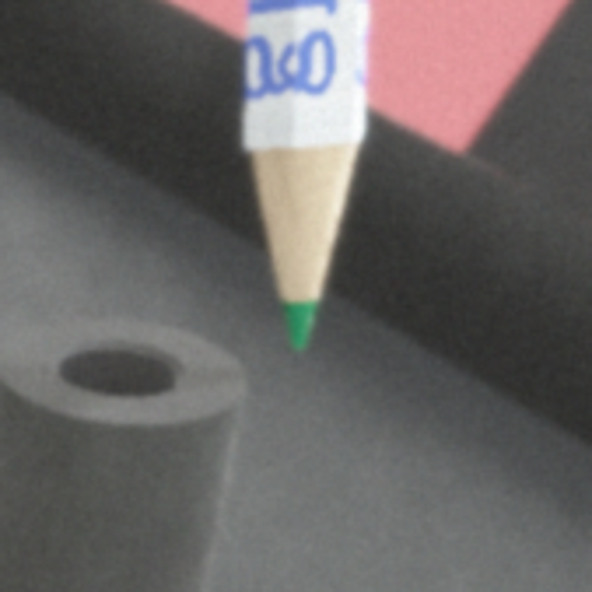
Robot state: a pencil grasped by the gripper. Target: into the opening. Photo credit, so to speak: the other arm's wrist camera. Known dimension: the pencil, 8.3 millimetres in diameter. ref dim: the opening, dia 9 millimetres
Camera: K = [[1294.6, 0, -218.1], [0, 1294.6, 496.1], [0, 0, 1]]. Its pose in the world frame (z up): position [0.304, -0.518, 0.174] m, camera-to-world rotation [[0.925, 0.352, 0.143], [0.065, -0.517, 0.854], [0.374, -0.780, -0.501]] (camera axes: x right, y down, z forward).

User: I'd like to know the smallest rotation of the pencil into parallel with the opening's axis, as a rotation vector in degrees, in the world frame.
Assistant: [13, 6, 5]
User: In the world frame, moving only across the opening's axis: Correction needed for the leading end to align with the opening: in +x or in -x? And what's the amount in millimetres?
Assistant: -x, 12.2 mm
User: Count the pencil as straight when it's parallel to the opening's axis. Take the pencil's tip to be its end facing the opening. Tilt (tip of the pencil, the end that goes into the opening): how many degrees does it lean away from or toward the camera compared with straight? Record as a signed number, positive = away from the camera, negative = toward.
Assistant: -12°
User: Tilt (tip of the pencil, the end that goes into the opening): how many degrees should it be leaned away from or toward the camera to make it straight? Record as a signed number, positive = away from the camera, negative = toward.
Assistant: 12°
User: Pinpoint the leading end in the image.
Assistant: (298, 347)
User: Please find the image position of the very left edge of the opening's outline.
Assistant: (58, 359)
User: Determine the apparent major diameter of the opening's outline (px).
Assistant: 121 px
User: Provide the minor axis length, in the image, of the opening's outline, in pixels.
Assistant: 50 px
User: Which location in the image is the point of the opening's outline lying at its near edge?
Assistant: (110, 392)
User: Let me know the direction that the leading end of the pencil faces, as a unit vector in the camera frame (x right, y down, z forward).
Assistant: [0.09, 0.95, 0.29]
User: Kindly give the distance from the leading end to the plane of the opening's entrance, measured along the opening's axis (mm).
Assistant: 1.7 mm
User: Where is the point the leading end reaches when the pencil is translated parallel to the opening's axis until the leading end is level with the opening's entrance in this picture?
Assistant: (293, 368)
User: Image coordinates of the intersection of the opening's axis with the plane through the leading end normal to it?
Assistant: (120, 346)
